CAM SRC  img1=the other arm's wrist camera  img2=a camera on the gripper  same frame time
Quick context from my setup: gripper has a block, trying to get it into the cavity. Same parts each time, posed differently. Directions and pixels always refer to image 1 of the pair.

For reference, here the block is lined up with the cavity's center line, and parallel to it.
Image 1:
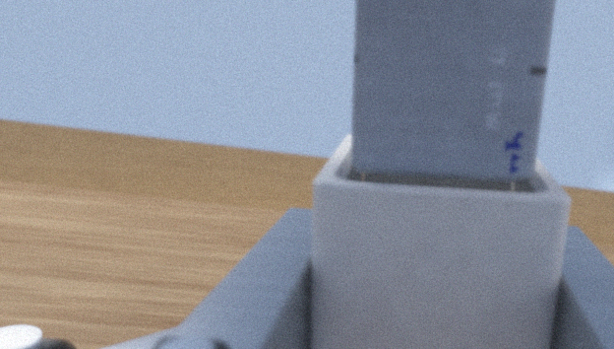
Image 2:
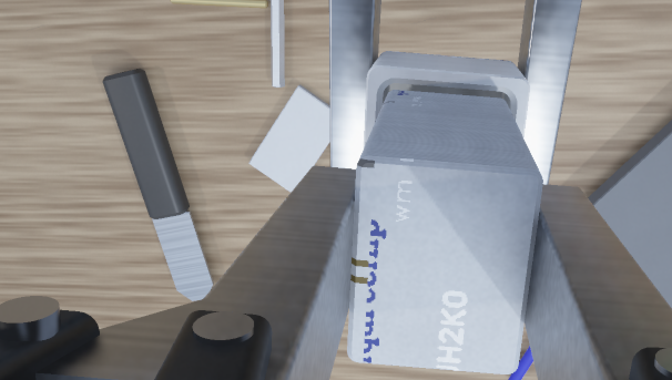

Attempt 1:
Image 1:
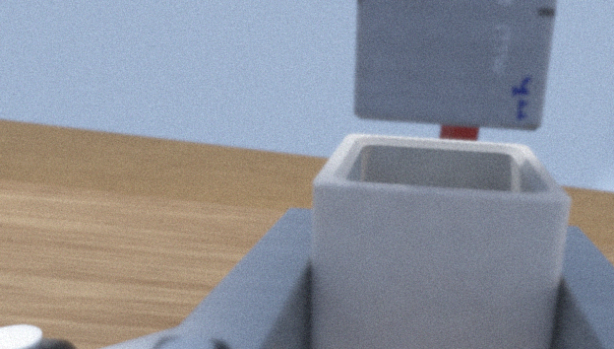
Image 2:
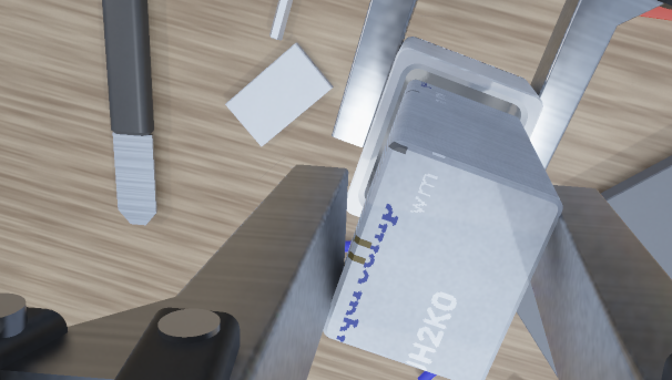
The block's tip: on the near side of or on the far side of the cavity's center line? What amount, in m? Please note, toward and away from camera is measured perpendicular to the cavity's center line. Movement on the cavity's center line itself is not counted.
0.000 m
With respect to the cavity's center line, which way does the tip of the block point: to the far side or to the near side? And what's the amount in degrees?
0°
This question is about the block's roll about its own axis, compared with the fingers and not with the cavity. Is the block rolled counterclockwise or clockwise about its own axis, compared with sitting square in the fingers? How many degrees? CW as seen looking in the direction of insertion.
clockwise, 16°
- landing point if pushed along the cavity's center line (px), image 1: (440, 160)
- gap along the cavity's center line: 0.008 m

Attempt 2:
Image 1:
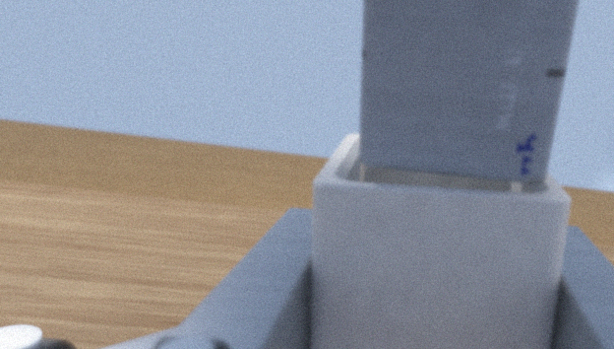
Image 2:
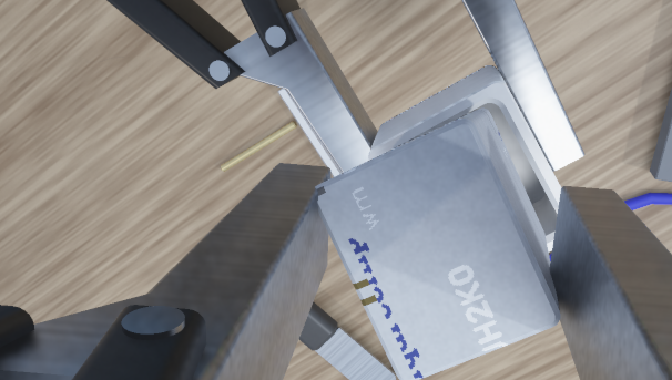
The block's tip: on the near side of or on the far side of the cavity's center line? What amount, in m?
near side, 0.002 m
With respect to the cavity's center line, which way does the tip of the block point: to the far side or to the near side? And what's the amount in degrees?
far side, 10°
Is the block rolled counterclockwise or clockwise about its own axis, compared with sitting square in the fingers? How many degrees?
counterclockwise, 30°
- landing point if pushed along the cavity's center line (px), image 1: (453, 163)
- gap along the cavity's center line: 0.004 m

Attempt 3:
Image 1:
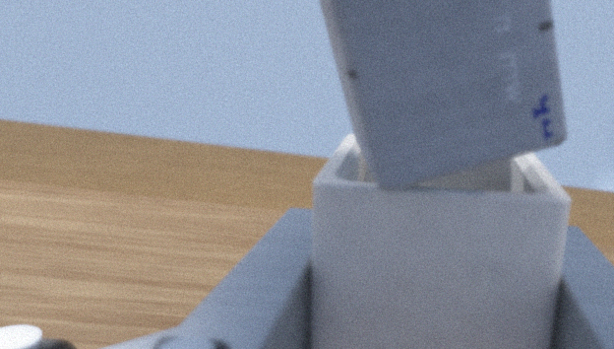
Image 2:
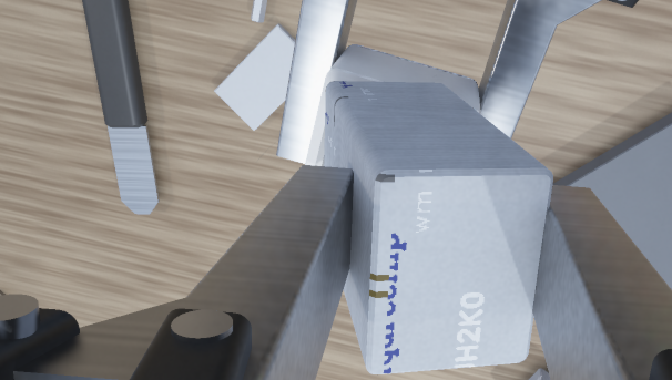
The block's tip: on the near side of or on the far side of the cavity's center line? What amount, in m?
near side, 0.006 m
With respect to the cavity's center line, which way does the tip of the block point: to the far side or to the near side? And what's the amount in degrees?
far side, 6°
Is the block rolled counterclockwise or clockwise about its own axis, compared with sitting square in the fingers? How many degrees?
0°
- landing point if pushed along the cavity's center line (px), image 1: (446, 168)
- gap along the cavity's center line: 0.004 m

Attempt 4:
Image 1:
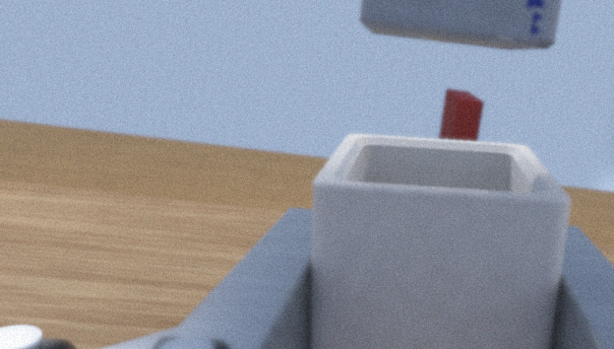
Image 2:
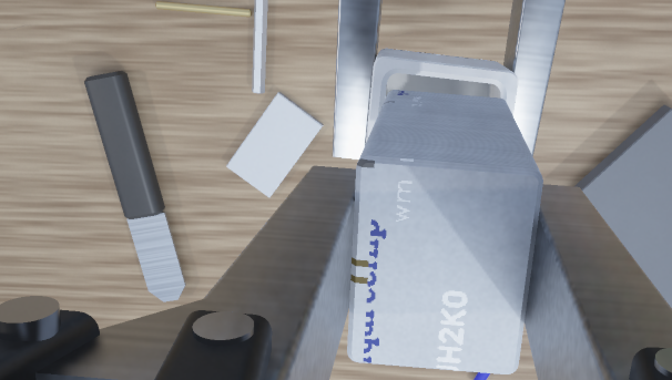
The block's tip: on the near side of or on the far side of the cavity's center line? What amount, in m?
0.000 m
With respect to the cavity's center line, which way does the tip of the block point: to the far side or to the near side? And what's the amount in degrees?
near side, 3°
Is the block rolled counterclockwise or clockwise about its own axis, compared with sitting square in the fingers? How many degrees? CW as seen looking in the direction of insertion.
0°
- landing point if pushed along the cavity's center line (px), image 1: (439, 160)
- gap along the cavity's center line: 0.018 m
